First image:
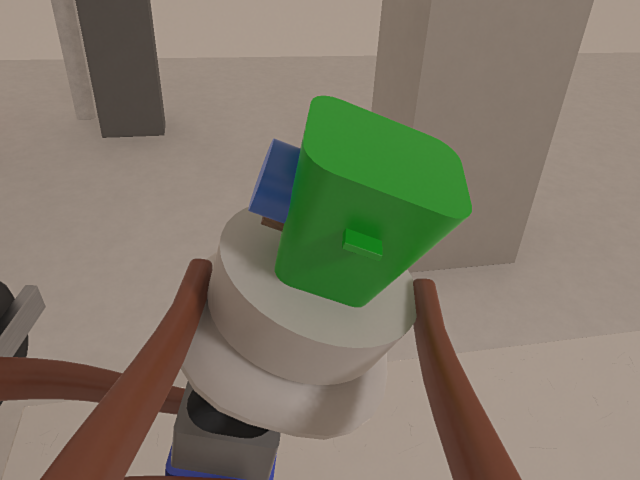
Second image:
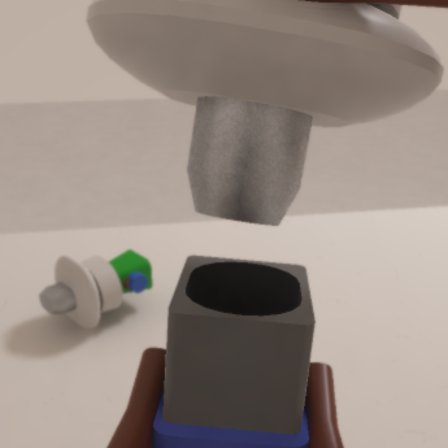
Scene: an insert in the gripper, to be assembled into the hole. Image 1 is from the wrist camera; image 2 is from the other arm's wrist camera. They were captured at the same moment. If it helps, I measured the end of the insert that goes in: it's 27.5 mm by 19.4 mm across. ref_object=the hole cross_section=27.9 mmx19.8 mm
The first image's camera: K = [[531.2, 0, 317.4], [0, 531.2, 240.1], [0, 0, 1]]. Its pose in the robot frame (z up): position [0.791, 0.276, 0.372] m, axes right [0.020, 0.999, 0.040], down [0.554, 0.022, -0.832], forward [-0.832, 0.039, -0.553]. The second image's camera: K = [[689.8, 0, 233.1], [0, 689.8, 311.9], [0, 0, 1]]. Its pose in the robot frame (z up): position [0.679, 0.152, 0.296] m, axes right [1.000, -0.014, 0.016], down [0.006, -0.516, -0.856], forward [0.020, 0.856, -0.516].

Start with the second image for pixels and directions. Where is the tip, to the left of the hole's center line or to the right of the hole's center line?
Left
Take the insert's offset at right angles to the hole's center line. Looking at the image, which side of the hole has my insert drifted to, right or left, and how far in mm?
Left, 2 mm
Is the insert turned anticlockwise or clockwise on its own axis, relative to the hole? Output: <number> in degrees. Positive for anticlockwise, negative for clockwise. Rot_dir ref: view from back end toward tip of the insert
0
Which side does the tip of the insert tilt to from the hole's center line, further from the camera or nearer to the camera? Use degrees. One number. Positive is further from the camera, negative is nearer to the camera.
-10
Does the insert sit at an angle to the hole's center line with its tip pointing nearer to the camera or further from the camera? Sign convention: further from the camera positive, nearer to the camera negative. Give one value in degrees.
-10
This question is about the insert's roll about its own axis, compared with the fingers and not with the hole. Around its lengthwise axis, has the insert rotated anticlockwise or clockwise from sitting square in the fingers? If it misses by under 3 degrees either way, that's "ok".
ok
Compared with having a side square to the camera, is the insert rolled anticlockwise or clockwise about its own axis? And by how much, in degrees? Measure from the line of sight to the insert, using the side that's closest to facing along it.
0 degrees
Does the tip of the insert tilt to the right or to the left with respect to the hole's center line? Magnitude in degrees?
5 degrees left
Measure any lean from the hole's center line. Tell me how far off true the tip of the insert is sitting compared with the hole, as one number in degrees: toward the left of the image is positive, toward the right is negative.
5°
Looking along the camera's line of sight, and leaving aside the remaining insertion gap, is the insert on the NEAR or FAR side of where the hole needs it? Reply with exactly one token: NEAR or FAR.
FAR
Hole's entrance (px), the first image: [233, 407]
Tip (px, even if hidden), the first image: [258, 382]
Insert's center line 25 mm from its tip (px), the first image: [285, 334]
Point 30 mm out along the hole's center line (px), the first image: [245, 342]
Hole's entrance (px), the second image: [244, 286]
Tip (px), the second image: [237, 216]
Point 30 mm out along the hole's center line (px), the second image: [260, 107]
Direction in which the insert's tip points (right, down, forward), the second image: [-0.16, 0.97, 0.20]
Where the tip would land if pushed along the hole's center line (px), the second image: [232, 274]
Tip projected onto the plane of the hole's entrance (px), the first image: [253, 403]
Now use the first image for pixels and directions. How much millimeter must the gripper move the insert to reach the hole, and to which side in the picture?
6 mm to the left
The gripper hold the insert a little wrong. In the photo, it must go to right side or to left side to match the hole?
Left side
